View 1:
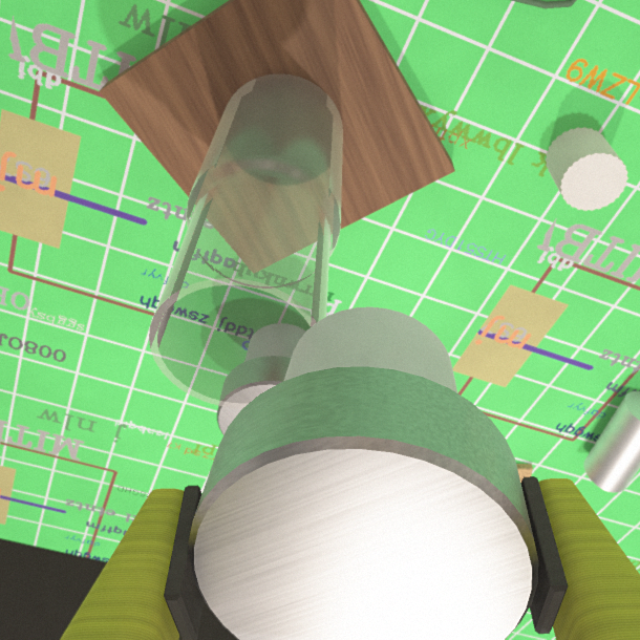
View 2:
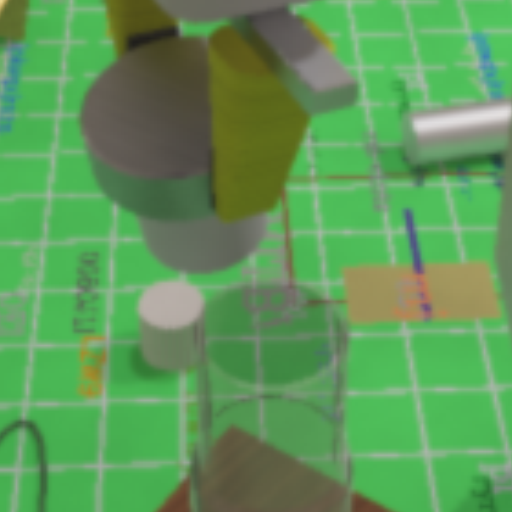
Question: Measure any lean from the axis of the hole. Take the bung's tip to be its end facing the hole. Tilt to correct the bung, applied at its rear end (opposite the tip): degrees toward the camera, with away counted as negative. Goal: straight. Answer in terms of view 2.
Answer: -7°
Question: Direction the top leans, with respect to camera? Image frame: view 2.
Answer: Toward the camera.
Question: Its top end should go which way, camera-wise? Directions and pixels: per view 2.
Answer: Away from the camera.
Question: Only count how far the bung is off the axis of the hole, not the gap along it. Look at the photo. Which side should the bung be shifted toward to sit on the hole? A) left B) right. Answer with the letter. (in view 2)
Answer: B
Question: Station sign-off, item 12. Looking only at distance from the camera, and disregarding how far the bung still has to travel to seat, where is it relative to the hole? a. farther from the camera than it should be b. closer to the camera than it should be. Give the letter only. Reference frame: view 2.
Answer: a
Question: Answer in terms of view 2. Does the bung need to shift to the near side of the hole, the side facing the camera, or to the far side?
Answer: near
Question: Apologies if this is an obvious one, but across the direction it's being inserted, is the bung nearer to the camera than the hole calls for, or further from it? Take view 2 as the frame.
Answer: further
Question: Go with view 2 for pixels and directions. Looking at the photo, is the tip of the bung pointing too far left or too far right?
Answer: It's pointing too far right.
